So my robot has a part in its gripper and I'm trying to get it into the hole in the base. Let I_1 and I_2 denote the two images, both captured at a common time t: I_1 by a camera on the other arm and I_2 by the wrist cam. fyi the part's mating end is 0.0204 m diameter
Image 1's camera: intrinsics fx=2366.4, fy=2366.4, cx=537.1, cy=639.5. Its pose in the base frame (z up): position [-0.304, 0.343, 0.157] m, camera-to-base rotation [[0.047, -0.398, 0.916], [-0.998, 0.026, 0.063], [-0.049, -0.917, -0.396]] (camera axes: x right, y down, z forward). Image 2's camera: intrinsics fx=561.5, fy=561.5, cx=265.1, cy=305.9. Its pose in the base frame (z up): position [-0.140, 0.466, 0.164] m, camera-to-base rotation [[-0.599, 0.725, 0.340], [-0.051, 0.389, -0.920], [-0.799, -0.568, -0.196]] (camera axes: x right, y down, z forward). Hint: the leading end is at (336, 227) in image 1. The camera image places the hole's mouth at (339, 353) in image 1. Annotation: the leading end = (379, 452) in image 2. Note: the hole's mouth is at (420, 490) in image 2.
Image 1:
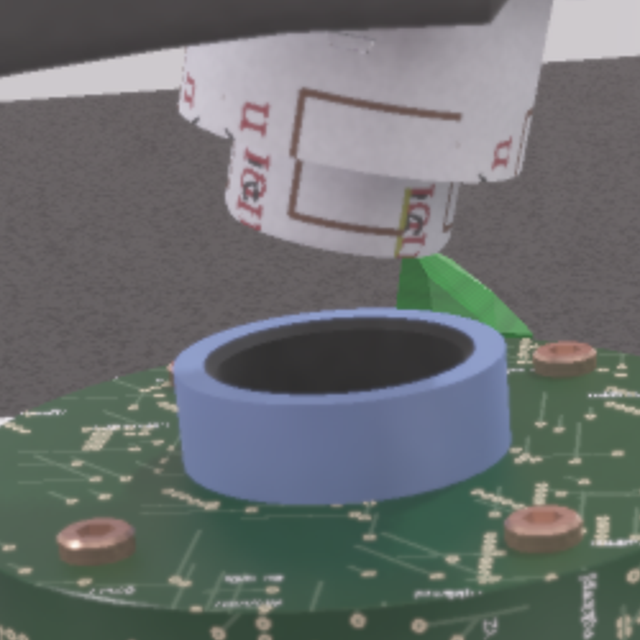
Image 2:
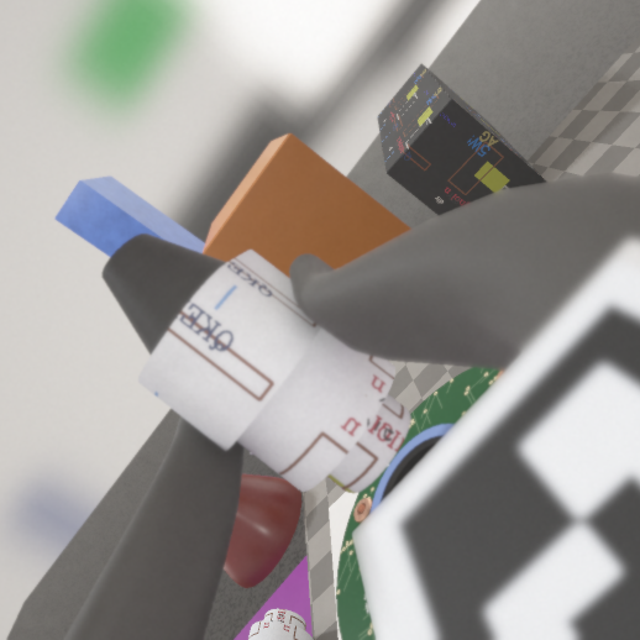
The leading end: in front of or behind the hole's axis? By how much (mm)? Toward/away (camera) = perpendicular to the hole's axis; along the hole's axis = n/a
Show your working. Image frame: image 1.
Image 1: leading end at (336, 227), hole at (339, 353)
Image 2: leading end at (379, 452), hole at (420, 490)
Let g be the gap along the axis, d the offset away from image 1's camera, and s the offset to the right in image 1
s ≈ 0.6 mm
In image 1 it looks 11.3 mm out along the axis: 0.96 g + 0.28 d = 11.3
In image 2 it looks -1.7 mm across the axis (down is positive): 0.95 d - 0.32 s = -1.7
Solving: g = 12.2 mm, d = -1.6 mm
Answer: 1.6 mm in front
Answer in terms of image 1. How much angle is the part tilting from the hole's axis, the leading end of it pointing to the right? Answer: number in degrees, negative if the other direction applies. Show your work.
Leading end at (336, 227)
10 mm back along its center line: (354, 117)
If it were straight, that would be at (327, 115)
The difference has a component of 27.2 px to the right
At about 11.33 px/mm, that's 27.2 / 11.33 = 2.4 mm
Its tail end leans asin(2.4 / 10) = 14° that way, so its leading end points to the left
Answer: -14
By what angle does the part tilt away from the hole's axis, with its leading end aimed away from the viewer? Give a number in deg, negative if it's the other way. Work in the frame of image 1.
-1
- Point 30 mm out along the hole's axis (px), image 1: (311, 23)
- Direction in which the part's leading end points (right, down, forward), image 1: [-0.19, 0.91, 0.36]
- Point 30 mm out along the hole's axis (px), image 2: (304, 411)
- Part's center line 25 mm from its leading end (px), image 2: (279, 374)
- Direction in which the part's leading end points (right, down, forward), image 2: [0.79, 0.61, -0.04]
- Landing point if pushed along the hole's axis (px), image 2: (425, 483)
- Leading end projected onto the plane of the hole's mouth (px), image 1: (347, 358)
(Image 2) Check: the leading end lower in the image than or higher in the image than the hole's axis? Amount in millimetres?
1.7 mm higher
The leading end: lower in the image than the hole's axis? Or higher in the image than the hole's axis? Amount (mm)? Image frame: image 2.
1.7 mm higher
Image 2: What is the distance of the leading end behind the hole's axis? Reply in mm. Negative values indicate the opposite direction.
+0.1
